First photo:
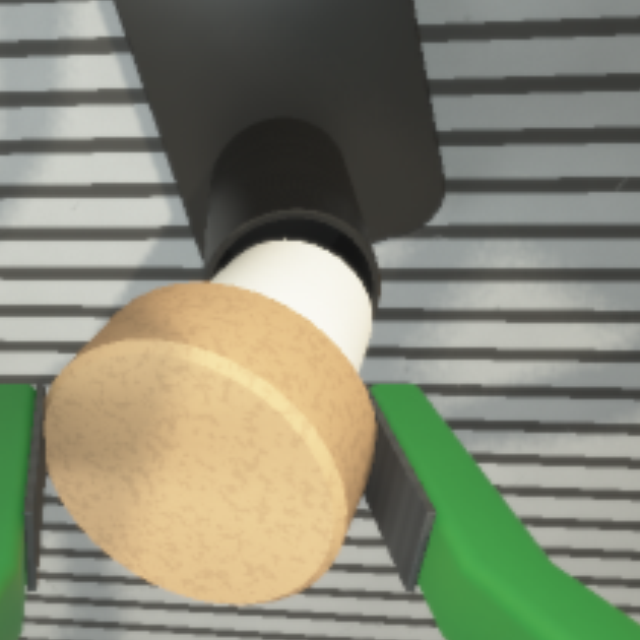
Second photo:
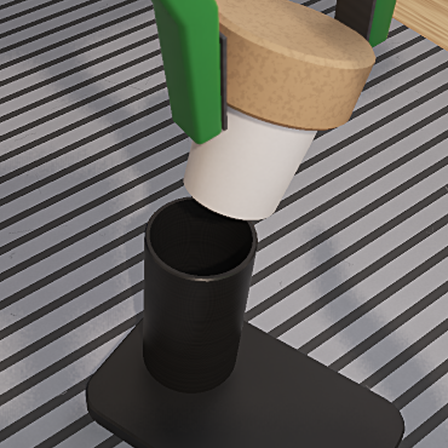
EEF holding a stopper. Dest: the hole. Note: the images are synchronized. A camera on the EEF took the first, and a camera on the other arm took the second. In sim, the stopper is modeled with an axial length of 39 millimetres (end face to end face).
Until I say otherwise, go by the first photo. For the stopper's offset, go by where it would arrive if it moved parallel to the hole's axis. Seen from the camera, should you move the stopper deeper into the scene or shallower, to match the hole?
Deeper

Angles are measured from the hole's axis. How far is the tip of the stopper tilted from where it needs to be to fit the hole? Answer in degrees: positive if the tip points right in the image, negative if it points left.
+20°

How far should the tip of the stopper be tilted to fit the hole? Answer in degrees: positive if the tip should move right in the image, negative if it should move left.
-20°

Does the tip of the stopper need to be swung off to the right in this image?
No.
